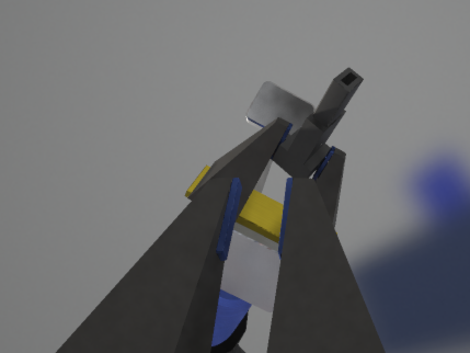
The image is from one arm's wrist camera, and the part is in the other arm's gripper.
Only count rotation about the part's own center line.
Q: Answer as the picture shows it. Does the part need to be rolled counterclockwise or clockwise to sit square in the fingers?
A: counterclockwise
